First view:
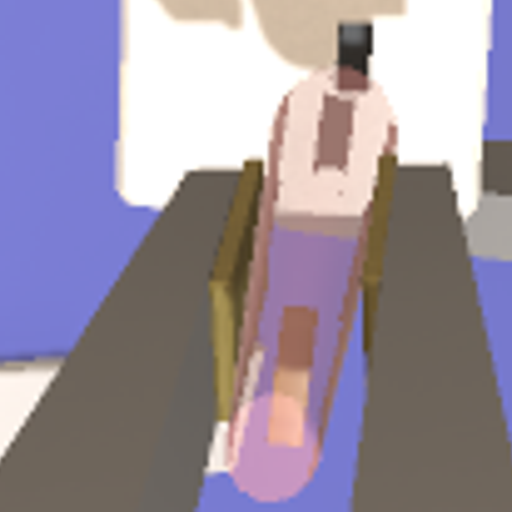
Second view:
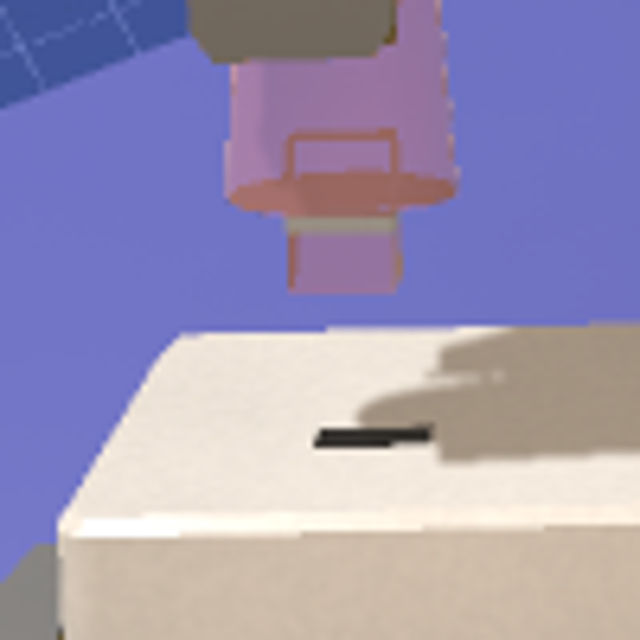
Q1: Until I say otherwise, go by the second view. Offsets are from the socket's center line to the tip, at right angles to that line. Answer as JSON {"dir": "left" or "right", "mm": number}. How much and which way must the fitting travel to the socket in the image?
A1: {"dir": "right", "mm": 1.1}
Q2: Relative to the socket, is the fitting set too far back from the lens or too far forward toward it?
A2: Too far back from the lens, 0.6 mm.
